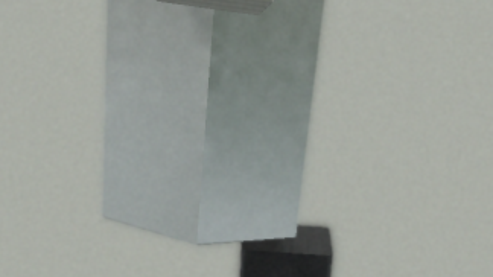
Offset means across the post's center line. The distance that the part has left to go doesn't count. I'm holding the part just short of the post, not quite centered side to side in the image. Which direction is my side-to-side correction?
Rightward.

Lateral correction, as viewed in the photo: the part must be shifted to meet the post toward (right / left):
Right

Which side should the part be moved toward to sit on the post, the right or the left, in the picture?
right

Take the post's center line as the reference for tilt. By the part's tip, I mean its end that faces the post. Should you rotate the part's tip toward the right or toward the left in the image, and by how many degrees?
Toward the right, 3°

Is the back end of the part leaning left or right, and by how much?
Right, 3°

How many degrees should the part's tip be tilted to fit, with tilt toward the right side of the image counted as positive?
3°
